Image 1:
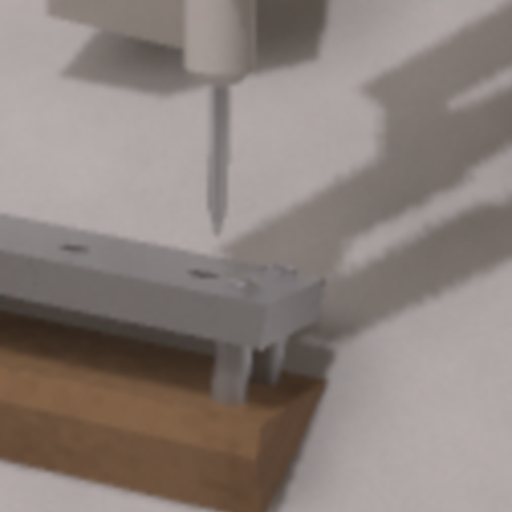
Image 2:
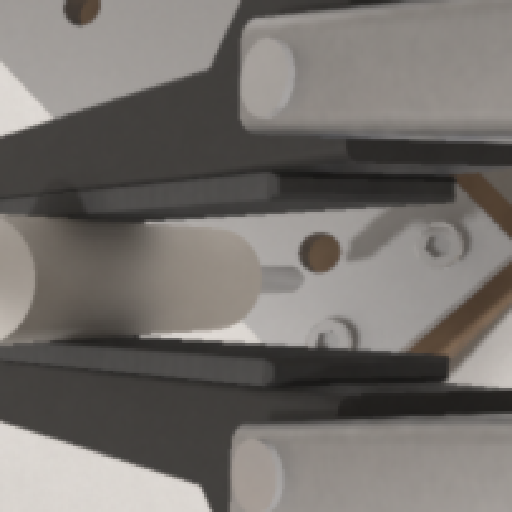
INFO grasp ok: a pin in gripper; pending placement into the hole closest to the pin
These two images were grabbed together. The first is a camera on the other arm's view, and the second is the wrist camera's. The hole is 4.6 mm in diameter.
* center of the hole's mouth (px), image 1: (203, 274)
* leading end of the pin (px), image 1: (217, 236)
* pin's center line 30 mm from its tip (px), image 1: (220, 28)
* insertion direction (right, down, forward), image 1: [-0.15, 0.99, 0.08]
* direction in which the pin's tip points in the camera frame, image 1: [-0.03, 0.98, 0.20]
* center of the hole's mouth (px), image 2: (319, 252)
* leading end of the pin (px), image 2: (303, 279)
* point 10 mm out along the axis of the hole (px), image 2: (301, 247)
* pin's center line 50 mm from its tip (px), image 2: (87, 279)
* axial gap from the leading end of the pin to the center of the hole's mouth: 6.4 mm
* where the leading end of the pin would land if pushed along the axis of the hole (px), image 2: (315, 281)
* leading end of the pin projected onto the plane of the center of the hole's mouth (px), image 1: (210, 279)
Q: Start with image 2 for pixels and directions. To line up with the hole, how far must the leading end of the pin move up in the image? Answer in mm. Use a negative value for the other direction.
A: 3.2
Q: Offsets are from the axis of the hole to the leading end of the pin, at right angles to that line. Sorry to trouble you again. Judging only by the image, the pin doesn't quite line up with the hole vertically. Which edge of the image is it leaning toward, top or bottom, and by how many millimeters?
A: Bottom, 3.2 mm
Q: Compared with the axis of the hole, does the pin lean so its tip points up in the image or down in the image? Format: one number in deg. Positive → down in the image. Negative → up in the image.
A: -2.0
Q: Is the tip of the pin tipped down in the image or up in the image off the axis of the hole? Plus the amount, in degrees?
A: up, 2.0 deg
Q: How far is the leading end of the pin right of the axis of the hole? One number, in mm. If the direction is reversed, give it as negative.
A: -0.4
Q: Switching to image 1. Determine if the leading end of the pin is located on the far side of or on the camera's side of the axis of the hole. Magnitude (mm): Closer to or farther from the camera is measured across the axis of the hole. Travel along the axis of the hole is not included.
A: camera's side, 3.0 mm
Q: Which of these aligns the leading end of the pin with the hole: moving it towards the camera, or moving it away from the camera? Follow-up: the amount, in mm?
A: away, 3.0 mm
